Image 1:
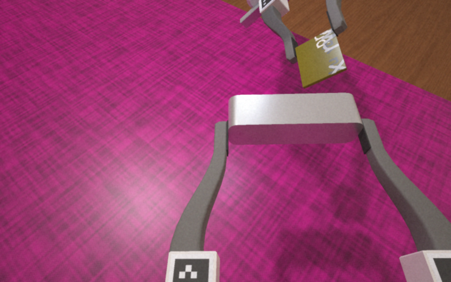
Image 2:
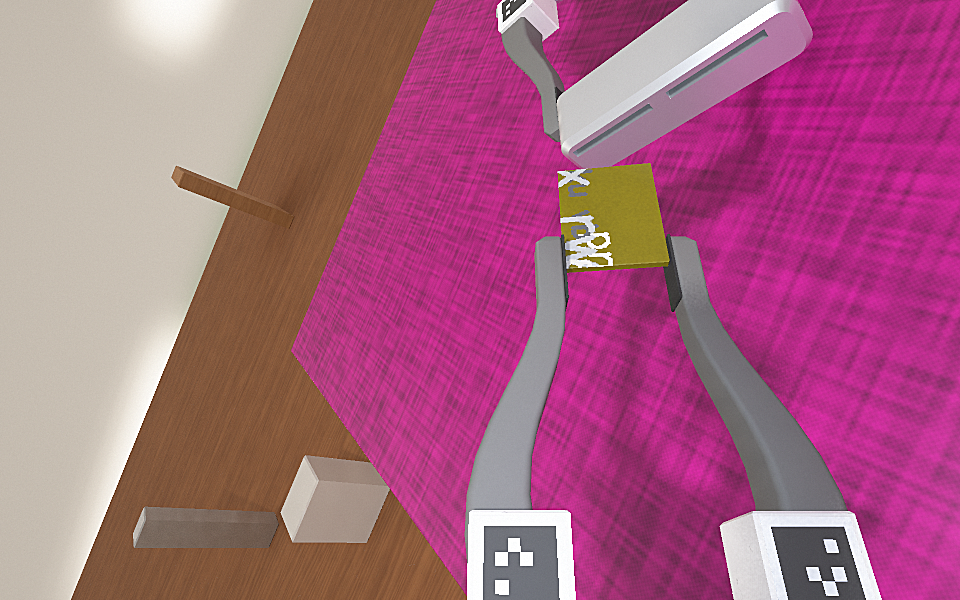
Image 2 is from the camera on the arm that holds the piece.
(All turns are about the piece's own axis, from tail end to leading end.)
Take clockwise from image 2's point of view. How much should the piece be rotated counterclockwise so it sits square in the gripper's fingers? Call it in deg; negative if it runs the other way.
-7.6
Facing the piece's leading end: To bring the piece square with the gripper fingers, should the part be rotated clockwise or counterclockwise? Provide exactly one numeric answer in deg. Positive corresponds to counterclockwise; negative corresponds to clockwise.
+7.6
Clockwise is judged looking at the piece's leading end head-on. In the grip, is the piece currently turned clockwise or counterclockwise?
Clockwise
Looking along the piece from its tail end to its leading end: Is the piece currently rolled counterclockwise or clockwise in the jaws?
Counterclockwise
